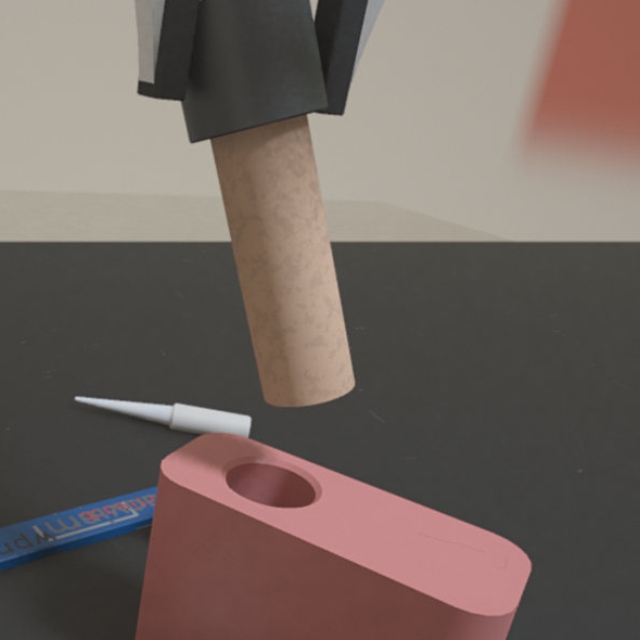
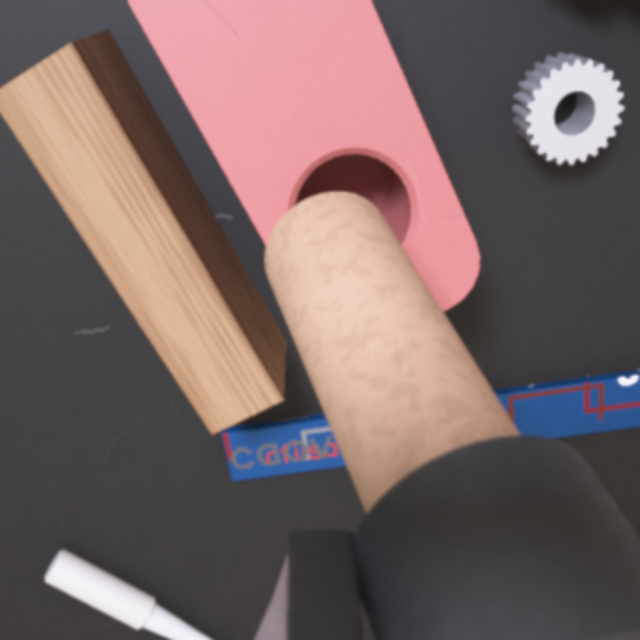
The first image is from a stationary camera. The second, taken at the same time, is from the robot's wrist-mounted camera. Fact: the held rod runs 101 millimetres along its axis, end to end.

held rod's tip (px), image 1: (308, 390)
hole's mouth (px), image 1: (271, 480)
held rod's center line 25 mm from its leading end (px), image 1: (291, 302)
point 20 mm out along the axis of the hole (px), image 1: (284, 417)
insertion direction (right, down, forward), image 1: [-0.11, 0.92, 0.37]
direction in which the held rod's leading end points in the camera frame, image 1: [0.24, 0.94, 0.25]
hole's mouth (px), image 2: (352, 217)
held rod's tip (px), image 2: (327, 252)
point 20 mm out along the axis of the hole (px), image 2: (357, 243)
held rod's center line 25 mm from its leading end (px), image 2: (367, 330)
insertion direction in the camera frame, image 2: [0.00, -0.54, 0.84]
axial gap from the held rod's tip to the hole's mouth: 27.8 mm
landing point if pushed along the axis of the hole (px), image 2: (324, 216)
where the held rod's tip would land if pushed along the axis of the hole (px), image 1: (289, 478)

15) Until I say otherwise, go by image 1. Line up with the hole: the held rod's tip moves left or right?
left

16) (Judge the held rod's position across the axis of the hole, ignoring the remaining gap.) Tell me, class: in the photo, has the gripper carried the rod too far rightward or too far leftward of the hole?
It has carried it too far rightward.

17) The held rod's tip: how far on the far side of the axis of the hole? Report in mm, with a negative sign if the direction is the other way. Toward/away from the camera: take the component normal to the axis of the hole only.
3.9

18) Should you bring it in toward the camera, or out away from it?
In toward the camera

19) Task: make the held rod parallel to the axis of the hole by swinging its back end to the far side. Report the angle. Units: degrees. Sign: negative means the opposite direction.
-1

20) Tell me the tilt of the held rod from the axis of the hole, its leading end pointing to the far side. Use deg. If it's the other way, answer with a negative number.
-1

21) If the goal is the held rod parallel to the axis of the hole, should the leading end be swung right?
no

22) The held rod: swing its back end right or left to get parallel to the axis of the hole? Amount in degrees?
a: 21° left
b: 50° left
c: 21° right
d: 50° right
c
